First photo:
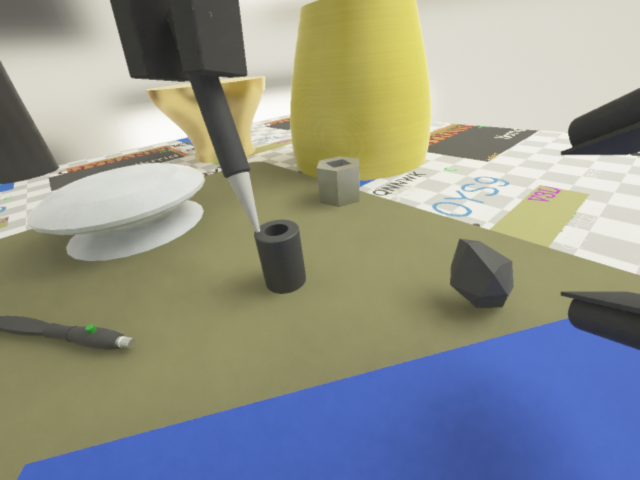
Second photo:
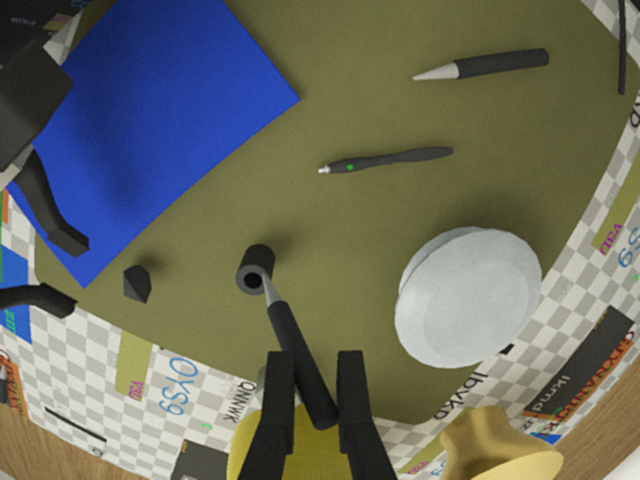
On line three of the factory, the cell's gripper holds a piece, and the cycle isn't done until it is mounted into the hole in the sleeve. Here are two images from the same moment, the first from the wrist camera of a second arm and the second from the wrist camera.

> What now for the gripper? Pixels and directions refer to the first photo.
Tilt the piece's rear end 7.0° right and 24.9° to the near side, pivoting on its tip. Shift the piece 7.2 mm right. Then push it straight in.
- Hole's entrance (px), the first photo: (276, 229)
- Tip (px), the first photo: (258, 231)
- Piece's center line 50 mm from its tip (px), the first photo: (213, 104)
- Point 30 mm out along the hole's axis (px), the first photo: (261, 154)
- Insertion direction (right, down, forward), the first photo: [0.09, 0.85, 0.52]
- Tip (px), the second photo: (263, 274)
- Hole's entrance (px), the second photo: (252, 280)
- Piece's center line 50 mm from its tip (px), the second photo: (297, 354)
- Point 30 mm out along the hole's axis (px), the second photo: (243, 314)
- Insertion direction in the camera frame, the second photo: [-0.02, -0.39, 0.92]
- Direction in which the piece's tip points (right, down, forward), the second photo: [-0.37, -0.58, 0.72]
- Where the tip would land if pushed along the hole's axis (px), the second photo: (264, 273)
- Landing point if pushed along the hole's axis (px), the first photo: (258, 232)

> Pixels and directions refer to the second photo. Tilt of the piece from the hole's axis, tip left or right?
Left

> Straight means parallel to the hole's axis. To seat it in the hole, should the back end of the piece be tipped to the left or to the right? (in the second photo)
left

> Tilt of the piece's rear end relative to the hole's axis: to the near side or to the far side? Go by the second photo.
Far side

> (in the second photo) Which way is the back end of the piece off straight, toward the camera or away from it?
Away from the camera, by 8.7°.
